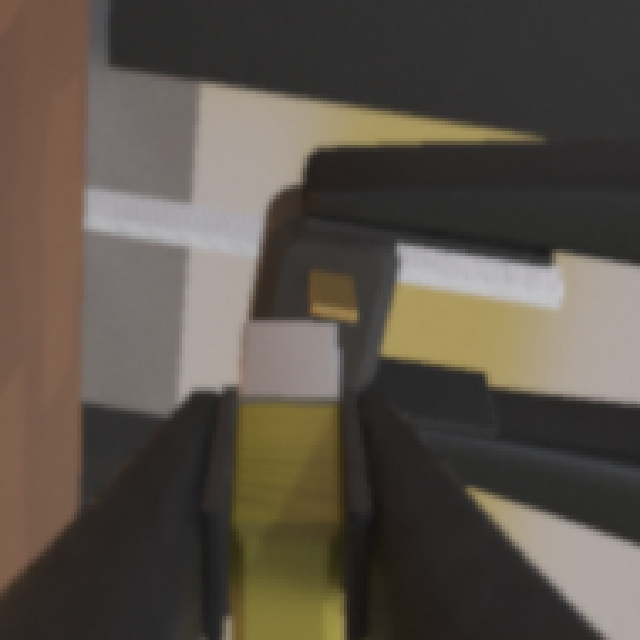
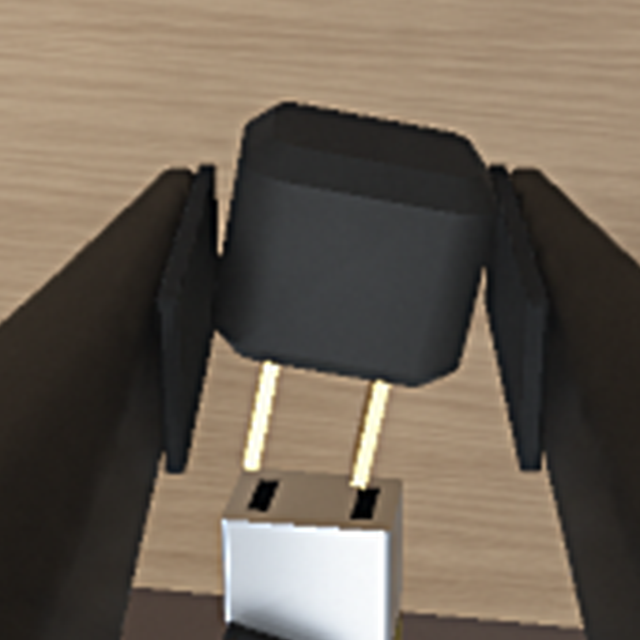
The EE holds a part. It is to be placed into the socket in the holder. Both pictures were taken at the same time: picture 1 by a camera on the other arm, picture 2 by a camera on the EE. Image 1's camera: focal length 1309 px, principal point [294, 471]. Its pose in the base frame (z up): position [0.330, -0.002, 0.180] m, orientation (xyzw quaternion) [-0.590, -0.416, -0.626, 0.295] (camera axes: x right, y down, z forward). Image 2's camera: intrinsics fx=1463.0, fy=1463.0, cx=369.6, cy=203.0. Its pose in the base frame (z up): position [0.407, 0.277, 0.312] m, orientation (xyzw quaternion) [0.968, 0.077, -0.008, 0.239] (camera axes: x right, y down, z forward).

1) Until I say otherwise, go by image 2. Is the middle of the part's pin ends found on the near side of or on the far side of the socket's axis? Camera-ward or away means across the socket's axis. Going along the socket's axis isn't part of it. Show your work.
Image 2: tip at [304, 465], socket at [314, 499]
Image 1: tip at [325, 355], socket at [288, 385]
Let g be the gap along the axis, d the offset away from image 2's camera, and s the offset to the right in image 2
s ≈ -1.1 mm
In image 2 it looks 3.9 mm out along the axis: 0.86 g + 0.52 d = 3.9
In image 1 it looks 5.2 mm across the axis (right is positive): -0.98 d - 0.19 s = 5.2
Solving: g = 7.6 mm, d = -5.1 mm
Answer: near side
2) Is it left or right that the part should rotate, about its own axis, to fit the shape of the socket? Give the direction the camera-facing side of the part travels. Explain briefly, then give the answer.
Across its tip, its midline runs from [245, 455] to [363, 475]
Matched to the socket, that would run from [246, 450] to [363, 480]
So it's rolled about 10° right
Answer: left
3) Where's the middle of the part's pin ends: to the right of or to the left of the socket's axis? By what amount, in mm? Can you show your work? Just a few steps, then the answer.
Tip at [304, 465], socket at [314, 499]
Gap along the axis ≈ 7.6 mm
Pushed straight in, it lands at [305, 521]
Its miss has a component of 9.1 px left
Scale that way ≈ 8.27 px/mm
Offset = 9.1 / 8.27 = 1.1 mm
Answer: left, 1.1 mm
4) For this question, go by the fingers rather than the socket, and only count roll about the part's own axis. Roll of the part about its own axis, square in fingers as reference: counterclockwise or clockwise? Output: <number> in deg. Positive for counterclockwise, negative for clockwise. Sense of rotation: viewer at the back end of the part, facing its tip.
1
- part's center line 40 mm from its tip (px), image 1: [318, 267]
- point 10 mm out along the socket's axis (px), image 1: [289, 346]
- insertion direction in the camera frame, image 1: [-0.01, 0.62, -0.78]
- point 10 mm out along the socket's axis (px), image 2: [313, 426]
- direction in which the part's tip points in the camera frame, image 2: [-0.20, 0.92, 0.35]
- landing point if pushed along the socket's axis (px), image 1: [326, 385]
